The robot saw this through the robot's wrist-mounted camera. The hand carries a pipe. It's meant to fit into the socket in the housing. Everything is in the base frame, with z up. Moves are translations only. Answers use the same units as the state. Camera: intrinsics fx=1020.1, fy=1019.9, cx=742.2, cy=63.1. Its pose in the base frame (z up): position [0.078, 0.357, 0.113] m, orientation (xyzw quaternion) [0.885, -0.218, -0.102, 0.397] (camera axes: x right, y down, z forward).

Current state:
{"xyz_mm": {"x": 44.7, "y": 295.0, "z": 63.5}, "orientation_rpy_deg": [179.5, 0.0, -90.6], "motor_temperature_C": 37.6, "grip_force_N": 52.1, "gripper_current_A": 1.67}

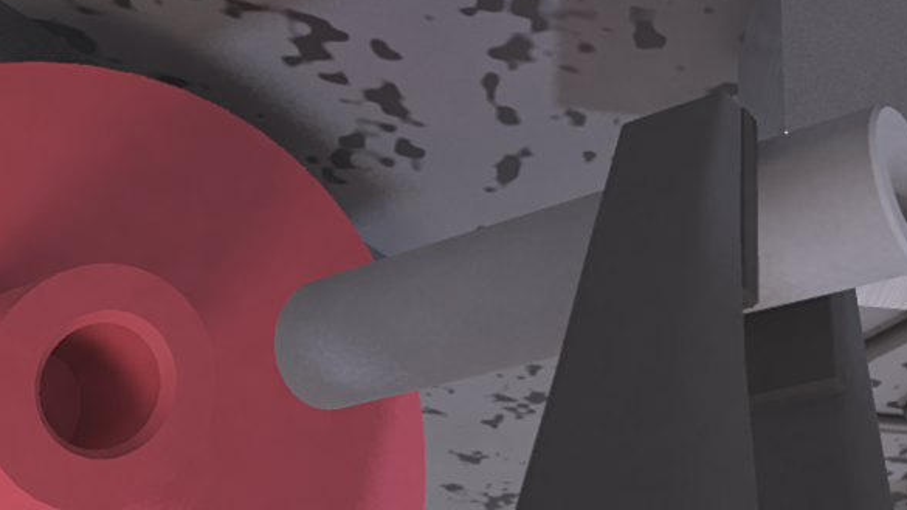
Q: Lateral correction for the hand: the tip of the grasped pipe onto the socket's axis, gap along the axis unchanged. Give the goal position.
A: {"x": 44.7, "y": 297.5, "z": 62.5}

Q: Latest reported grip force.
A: 52.1 N
